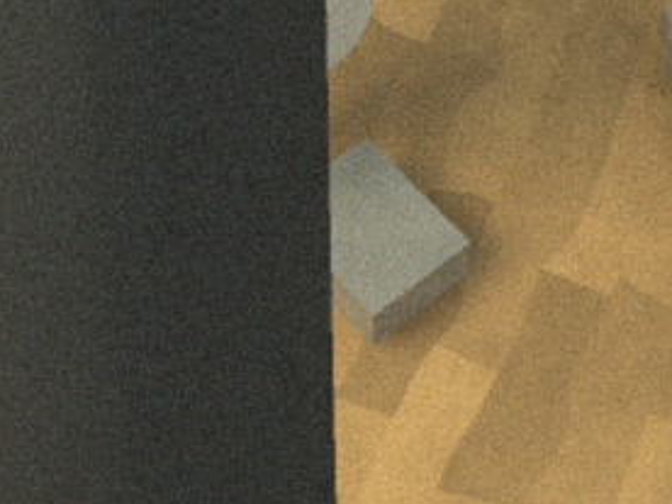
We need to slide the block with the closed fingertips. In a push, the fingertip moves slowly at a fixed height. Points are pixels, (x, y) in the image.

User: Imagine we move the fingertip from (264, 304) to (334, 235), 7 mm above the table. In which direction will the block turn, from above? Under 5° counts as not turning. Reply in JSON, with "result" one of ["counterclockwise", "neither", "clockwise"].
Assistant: {"result": "clockwise"}
